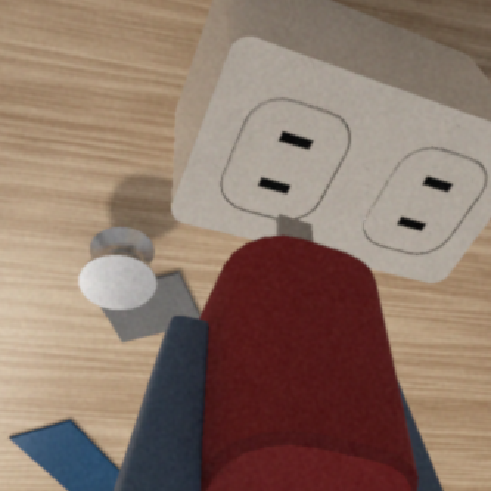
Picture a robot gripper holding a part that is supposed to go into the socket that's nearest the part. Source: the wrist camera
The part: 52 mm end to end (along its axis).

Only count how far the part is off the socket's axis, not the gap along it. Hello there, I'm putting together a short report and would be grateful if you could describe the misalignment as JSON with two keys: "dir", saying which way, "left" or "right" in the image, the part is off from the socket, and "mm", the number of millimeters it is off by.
{"dir": "left", "mm": 4.0}

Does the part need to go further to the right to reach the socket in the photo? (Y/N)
Y

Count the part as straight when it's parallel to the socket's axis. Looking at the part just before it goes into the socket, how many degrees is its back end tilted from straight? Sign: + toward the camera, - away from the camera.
+3°

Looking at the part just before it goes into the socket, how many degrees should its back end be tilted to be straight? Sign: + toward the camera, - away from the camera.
-3°

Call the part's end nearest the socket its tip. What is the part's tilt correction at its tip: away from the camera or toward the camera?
The tip needs 3° toward the camera.

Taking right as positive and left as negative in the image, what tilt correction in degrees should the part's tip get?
-4°

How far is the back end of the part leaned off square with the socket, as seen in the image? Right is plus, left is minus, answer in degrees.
-4°

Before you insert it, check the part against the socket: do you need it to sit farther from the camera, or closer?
Farther

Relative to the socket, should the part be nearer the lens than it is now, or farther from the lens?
Farther
